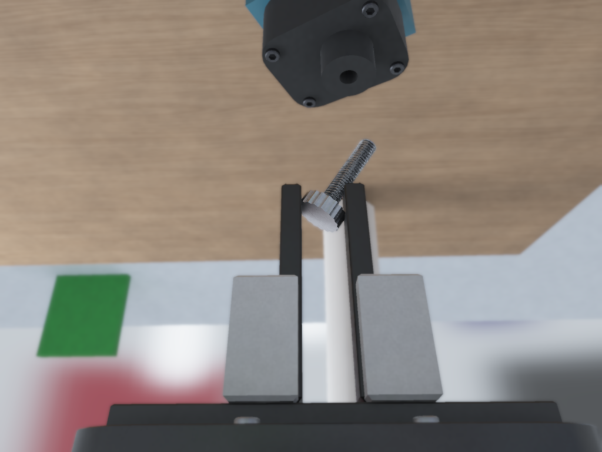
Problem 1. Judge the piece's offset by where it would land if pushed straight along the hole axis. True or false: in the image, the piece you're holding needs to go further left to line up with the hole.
True

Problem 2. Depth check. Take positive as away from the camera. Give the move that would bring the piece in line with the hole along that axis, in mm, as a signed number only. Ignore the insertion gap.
-4

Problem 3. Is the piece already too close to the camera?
No

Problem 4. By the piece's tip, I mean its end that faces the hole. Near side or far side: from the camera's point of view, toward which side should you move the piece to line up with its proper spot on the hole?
Near side

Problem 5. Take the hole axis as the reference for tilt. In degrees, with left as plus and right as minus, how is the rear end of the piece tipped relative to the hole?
+33°
